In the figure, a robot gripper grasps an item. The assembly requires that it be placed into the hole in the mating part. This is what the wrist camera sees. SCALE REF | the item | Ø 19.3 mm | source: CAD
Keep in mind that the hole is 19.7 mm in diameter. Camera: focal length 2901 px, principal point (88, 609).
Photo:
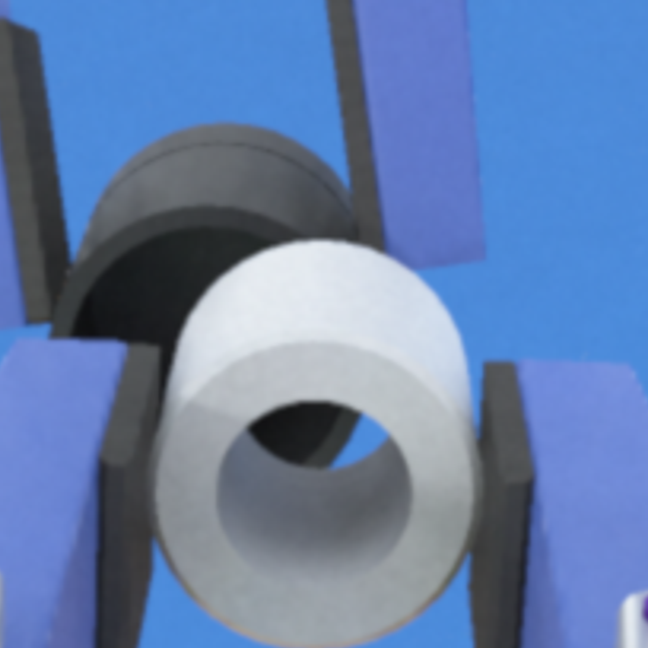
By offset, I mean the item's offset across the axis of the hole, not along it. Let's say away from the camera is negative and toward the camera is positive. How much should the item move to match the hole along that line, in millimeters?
-2.5 mm
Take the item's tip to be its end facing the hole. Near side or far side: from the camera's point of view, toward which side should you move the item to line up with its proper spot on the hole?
Far side
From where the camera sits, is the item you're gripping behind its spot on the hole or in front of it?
In front
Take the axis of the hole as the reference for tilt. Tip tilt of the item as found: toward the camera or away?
As found, the tip is tilted 2° away from the camera.
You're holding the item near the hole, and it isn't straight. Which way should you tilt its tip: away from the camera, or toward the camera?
toward
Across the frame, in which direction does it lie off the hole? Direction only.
right
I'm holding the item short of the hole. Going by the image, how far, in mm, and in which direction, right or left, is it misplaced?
7.6 mm, right
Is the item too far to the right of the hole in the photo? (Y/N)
Y
